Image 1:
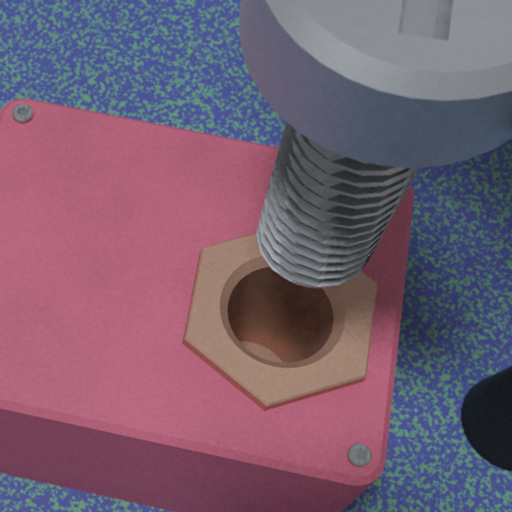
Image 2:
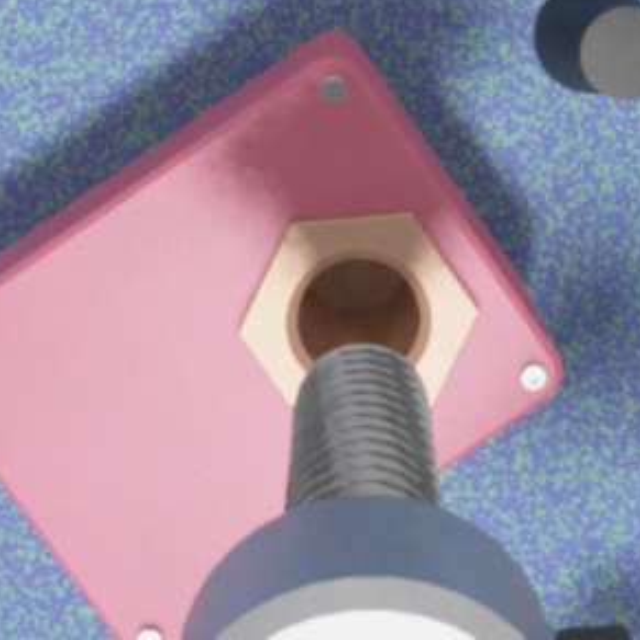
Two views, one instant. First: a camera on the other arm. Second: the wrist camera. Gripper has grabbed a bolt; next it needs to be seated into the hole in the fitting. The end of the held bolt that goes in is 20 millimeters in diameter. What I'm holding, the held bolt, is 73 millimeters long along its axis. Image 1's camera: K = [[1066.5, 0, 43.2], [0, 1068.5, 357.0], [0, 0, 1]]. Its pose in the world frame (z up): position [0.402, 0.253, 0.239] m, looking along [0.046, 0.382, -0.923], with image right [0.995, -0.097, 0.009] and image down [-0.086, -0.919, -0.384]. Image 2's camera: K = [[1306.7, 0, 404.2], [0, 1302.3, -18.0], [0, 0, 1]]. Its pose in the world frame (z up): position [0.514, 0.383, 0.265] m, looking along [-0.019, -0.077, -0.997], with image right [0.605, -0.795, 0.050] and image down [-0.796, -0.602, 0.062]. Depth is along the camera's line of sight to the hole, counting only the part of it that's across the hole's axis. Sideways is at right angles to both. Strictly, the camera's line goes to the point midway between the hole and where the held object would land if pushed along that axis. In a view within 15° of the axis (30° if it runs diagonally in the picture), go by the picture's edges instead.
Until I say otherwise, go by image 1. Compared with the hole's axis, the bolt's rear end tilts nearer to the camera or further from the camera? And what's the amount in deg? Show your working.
Tip at x=314, y=237
50 mm back along its center line: x=385, y=62
If it were straight, that would be at x=411, y=44
The difference has a component of 25.6 px nearer to the camera
At about 6.35 px/mm, that's 25.6 / 6.35 = 4.0 mm
Its rear end leans asin(4.0 / 50) = 5° that way, so its tip points further from the camera
Final answer: Nearer, 5 degrees

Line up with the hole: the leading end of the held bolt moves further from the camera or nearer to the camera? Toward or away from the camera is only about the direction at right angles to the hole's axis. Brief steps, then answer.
Image 1: tip at x=314, y=237, hole at x=282, y=309
Image 2: tip at x=361, y=404, hole at x=358, y=322
Let g be the gap along the axis, d the offset away from image 1's camera, and s the offset to the right in image 1
s ≈ -0.6 mm
In image 1 it looks 13.3 mm out along the axis: 0.47 g + 0.88 d = 13.3
In image 2 it looks 11.5 mm out along the axis: 0.31 g - 0.91 d - 0.27 s = 11.5
Solving: g = 31.5 mm, d = -1.7 mm
Final answer: Further

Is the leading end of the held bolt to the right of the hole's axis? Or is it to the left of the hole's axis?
Left

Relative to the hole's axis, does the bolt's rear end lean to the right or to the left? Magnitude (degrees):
Left, 2 degrees
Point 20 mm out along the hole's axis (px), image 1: x=306, y=262
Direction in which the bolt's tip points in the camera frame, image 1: [0.06, 0.33, 0.94]
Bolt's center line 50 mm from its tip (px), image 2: x=365, y=624
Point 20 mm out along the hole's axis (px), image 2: x=360, y=364
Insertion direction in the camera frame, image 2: [-0.05, -0.06, 1.00]
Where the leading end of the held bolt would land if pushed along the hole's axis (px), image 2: x=358, y=333
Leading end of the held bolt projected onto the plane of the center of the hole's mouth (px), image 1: x=276, y=315
